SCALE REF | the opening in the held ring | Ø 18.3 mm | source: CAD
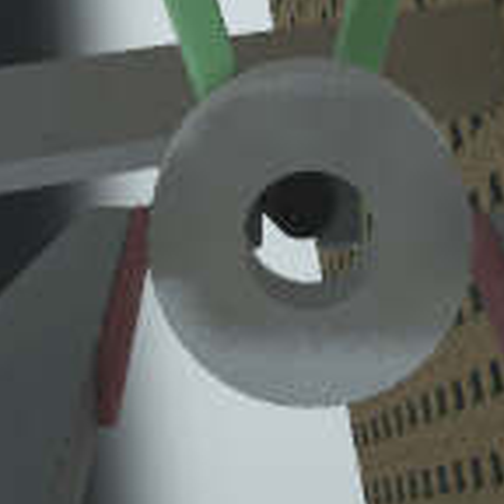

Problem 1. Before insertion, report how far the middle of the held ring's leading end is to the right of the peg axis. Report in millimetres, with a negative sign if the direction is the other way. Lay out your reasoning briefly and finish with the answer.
Leading end at (308, 215), peg at (304, 202)
Gap along the axis ≈ 7.8 mm
Pushed straight on, it lands at (299, 207)
Its miss has a component of 4.8 px left
Scale that way ≈ 6.73 px/mm
Offset = 4.8 / 6.73 = 0.7 mm
Final answer: -0.7
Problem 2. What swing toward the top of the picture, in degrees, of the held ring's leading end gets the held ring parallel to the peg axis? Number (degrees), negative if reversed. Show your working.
Leading end at (308, 215)
10 mm back along its center line: (311, 247)
If it were straight, that would be at (321, 225)
The difference has a component of 21.7 px toward the bottom of the picture
At about 8.32 px/mm, that's 21.7 / 8.32 = 2.6 mm
Its back end leans asin(2.6 / 10) = 15° that way, so its leading end points toward the top of the picture
Final answer: -15
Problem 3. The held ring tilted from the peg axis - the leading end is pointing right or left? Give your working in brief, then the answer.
Leading end at (308, 215)
10 mm back along its center line: (311, 247)
If it were straight, that would be at (321, 225)
The difference has a component of 9.0 px left
At about 7.46 px/mm, that's 9.0 / 7.46 = 1.2 mm
Its back end leans asin(1.2 / 10) = 7° that way, so its leading end points right
Final answer: Right
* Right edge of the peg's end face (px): (332, 201)
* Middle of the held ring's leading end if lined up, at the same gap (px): (313, 209)
